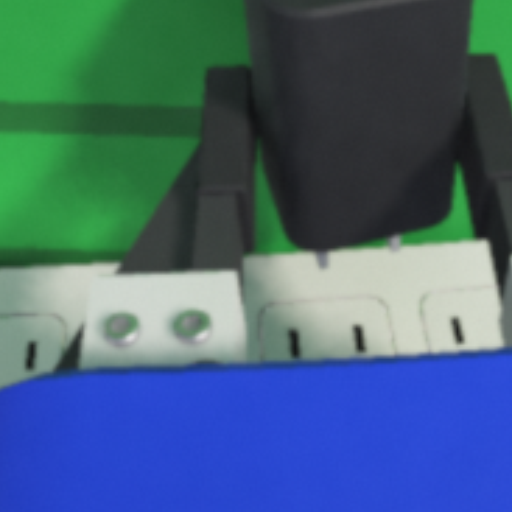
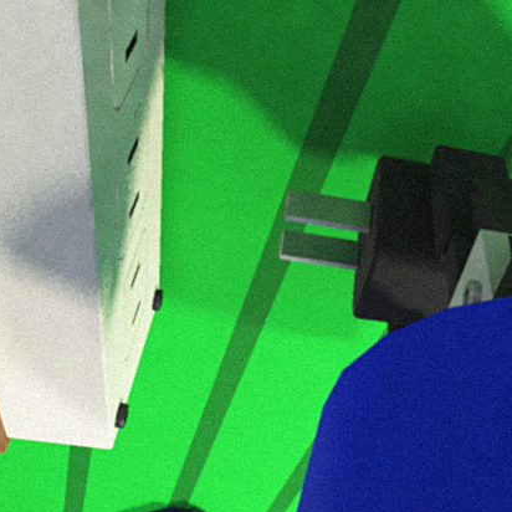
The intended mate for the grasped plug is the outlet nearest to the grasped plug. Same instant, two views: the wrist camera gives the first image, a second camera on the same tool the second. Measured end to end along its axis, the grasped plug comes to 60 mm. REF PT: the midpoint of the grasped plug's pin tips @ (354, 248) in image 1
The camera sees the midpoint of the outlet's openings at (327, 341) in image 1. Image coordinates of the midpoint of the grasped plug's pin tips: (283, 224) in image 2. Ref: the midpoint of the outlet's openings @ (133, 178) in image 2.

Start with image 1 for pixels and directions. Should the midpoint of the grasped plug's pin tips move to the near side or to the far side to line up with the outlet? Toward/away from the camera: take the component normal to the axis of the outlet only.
near side

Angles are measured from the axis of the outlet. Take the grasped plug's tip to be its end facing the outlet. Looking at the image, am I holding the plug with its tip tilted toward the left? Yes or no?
No

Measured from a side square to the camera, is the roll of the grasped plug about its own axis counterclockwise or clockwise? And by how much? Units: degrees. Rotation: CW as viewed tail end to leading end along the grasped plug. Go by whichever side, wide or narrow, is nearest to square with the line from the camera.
17.0° counterclockwise

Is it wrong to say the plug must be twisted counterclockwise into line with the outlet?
Yes

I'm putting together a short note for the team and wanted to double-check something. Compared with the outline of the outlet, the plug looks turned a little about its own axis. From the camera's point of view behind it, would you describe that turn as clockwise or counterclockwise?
Counterclockwise

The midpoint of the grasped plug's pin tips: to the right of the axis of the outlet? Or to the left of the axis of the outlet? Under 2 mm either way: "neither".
right

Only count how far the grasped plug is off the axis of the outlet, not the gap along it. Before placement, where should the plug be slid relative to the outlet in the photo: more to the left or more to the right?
It should be slid more to the left.

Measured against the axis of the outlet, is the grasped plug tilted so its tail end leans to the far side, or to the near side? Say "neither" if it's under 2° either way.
neither

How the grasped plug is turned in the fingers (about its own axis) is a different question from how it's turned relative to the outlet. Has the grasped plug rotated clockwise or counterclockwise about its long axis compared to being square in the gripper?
counterclockwise

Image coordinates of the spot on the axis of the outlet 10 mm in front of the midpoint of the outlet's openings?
(328, 310)

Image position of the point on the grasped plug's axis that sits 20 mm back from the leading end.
(354, 165)

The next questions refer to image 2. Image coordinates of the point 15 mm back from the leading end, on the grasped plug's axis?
(359, 236)

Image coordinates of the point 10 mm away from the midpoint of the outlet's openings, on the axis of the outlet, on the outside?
(191, 190)

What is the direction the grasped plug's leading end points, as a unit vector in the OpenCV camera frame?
[-0.97, -0.14, -0.18]

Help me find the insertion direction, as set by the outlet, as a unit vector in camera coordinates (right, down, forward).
[-0.96, -0.18, -0.22]

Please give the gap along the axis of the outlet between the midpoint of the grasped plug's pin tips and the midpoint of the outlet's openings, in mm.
27.3

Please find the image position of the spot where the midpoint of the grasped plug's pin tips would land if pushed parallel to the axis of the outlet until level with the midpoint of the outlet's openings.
(134, 194)

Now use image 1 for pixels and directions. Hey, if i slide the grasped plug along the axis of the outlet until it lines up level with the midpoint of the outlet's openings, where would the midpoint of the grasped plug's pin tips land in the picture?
(347, 338)
